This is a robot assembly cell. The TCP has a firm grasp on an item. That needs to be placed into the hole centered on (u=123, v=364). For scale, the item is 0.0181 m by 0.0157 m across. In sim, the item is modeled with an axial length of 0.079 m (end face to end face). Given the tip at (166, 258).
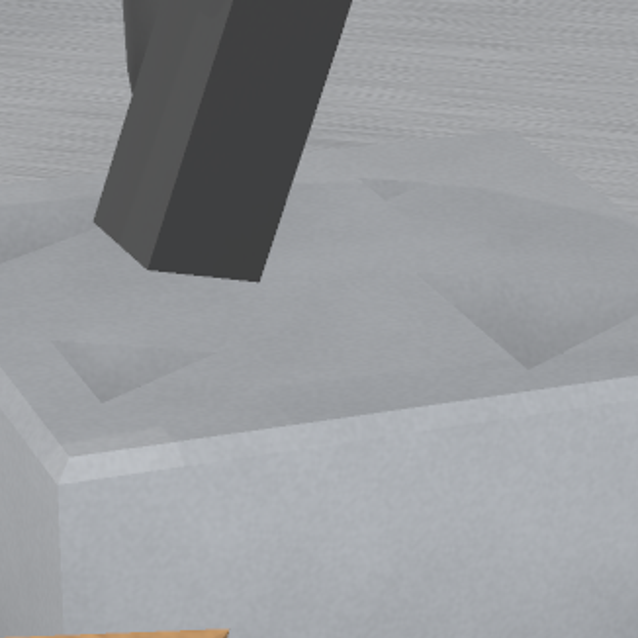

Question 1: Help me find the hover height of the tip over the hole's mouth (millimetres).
19 mm
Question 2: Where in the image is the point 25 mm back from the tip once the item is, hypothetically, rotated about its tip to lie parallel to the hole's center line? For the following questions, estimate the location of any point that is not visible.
(161, 11)
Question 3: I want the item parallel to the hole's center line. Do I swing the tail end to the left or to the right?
Left
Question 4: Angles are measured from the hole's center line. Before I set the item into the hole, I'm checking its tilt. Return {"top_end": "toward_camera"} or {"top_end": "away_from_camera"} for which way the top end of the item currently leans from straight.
{"top_end": "away_from_camera"}
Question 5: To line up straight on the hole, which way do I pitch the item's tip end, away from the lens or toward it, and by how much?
Away from the lens, 10°
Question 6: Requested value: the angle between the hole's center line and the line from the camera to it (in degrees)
68 deg
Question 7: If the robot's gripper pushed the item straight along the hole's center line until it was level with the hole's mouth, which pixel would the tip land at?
(170, 428)
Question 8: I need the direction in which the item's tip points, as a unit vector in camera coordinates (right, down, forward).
[-0.33, 0.90, 0.27]
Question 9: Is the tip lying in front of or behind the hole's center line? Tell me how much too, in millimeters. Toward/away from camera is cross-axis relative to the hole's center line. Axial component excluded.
In front, 17 mm
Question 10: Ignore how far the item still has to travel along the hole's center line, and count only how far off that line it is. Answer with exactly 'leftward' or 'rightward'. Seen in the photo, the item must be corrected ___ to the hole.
leftward
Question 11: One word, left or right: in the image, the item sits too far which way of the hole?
right
